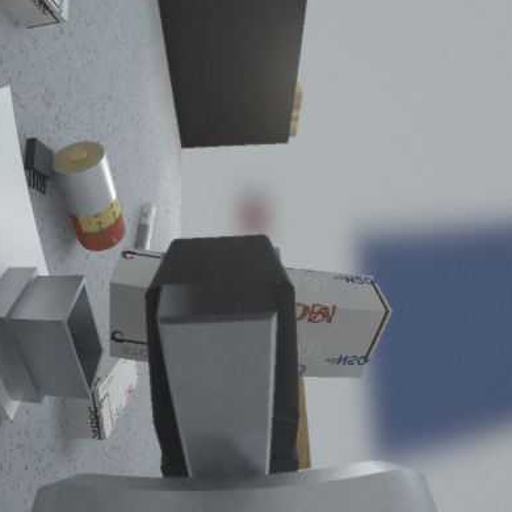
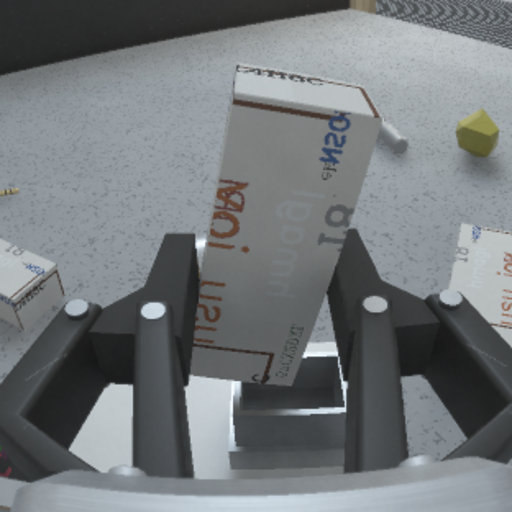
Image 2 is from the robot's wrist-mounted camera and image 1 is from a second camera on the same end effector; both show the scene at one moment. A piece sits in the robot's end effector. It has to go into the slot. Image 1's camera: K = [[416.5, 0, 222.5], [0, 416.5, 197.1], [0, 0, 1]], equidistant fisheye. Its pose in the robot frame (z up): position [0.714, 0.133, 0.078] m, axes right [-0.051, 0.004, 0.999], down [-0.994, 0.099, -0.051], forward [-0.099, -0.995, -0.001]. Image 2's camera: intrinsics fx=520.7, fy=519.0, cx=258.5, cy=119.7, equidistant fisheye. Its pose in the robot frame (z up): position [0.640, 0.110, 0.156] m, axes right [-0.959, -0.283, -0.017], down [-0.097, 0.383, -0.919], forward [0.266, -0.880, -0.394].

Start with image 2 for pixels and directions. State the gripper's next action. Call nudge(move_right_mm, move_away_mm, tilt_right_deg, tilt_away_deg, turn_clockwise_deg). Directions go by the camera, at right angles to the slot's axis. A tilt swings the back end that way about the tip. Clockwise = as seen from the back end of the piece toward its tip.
nudge(14.2, 0.0, -12, 0, 1)
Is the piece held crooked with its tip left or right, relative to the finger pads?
left
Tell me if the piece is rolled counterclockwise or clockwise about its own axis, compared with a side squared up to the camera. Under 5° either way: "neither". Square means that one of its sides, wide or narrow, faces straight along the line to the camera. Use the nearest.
counterclockwise
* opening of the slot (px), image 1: (86, 337)
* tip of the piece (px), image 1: (115, 302)
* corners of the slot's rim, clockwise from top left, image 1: (84, 283), (102, 350), (90, 391), (66, 321)
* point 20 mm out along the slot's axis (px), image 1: (147, 338)
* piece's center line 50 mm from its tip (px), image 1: (283, 322)
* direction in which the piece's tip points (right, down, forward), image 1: [-0.99, -0.14, -0.07]
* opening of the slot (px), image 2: (291, 382)
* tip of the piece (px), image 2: (239, 356)
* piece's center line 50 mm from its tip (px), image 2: (277, 207)
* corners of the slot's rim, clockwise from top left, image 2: (241, 358), (337, 355), (345, 407), (239, 410)
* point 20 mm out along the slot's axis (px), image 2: (292, 337)
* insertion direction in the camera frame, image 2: [0.02, 0.92, 0.39]
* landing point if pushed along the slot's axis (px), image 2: (241, 383)
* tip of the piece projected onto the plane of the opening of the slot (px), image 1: (76, 302)
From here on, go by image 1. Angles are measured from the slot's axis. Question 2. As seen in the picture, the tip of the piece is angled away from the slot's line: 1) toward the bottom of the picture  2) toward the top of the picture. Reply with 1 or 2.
2
